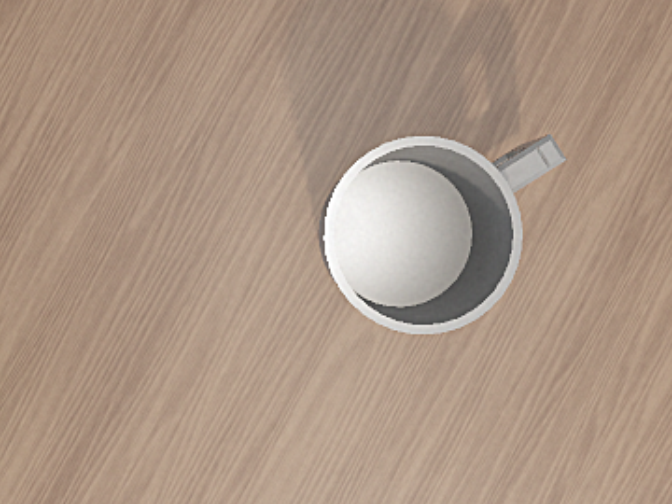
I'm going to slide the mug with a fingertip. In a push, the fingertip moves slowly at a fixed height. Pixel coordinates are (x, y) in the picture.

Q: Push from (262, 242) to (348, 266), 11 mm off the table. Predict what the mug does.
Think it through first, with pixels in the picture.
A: In the picture, it goes mostly right.
The center of mass is at (419, 226). Projected to the push's height, it's at (412, 226).
The push's line passes below the center of mass.
Pushing right, below the center of mass, turns it counterclockwise.
Answer: It slides, and turns counterclockwise by about 10° (seen from above).
